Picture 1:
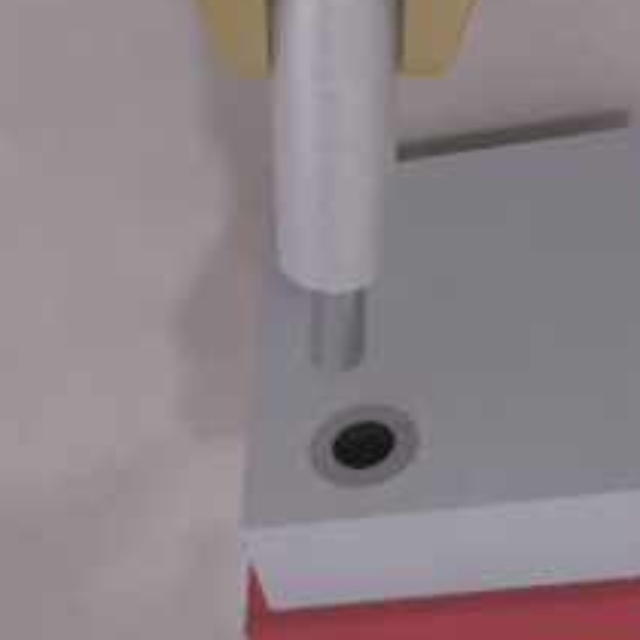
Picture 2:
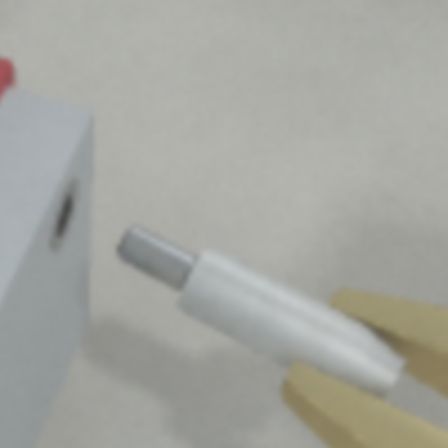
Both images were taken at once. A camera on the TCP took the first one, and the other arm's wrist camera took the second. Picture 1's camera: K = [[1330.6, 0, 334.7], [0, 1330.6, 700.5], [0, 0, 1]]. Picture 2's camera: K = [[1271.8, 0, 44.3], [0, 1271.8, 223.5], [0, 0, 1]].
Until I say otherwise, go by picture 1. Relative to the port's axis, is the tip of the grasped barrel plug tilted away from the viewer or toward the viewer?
toward
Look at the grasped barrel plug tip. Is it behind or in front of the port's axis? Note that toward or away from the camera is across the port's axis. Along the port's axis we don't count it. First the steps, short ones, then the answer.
Picture 1: tip at (335, 360), port at (363, 445)
Picture 2: tip at (124, 239), port at (64, 215)
Let g be the gap along the axis, d the offset away from picture 1's camera, and s the offset to the right in picture 1
s ≈ -0.7 mm
In picture 1 it looks 8.2 mm out along the axis: 0.7 g + 0.72 d = 8.2
In picture 2 it looks 8.8 mm out along the axis: 0.98 g + 0.2 d - 0.09 s = 8.8
Solving: g = 8.2 mm, d = 3.4 mm
Answer: behind
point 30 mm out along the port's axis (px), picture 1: (298, 180)
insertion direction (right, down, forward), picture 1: [0.19, 0.53, 0.83]
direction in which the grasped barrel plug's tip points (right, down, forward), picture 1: [0.00, 0.60, 0.80]
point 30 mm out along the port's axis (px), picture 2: (279, 279)
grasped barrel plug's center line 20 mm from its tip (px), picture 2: (254, 309)
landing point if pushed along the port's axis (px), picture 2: (67, 223)
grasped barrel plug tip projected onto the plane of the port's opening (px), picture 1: (350, 422)
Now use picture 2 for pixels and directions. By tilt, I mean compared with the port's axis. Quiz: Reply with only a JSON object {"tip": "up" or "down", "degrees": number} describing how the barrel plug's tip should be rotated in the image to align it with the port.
{"tip": "down", "degrees": 11}
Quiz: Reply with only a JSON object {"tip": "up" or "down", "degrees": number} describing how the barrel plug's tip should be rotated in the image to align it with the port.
{"tip": "down", "degrees": 11}
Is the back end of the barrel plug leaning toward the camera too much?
Yes
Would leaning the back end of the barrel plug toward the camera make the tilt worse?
Yes
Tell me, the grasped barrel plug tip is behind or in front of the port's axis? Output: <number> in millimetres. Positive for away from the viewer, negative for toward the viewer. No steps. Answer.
3.4
